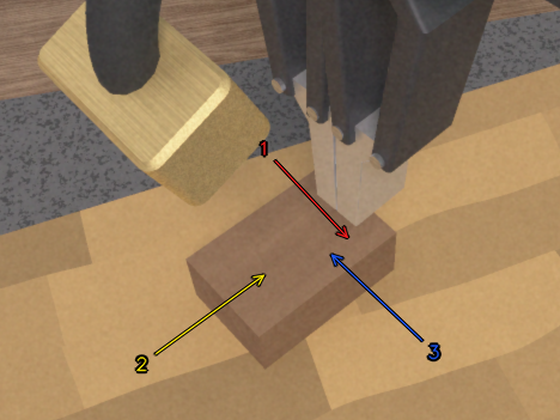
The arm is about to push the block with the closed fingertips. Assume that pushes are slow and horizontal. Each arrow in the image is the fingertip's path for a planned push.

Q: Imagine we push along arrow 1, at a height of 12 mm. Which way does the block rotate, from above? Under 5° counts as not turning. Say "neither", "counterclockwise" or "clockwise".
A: clockwise
